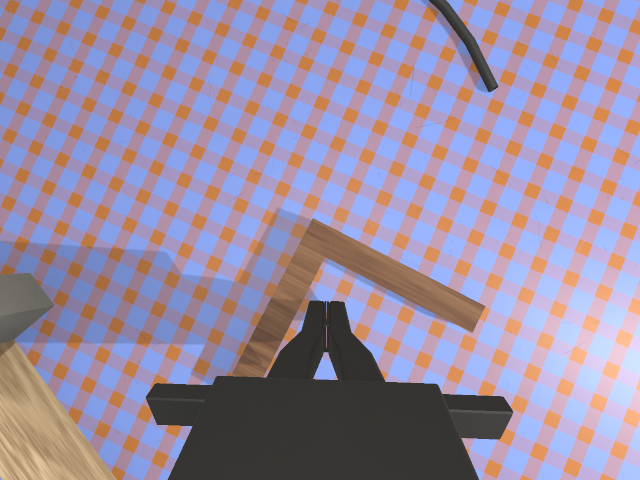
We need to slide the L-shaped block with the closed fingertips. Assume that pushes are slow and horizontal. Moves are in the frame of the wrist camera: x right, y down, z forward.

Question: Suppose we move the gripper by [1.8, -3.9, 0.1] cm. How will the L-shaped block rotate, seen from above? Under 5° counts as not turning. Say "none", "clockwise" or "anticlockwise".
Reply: none
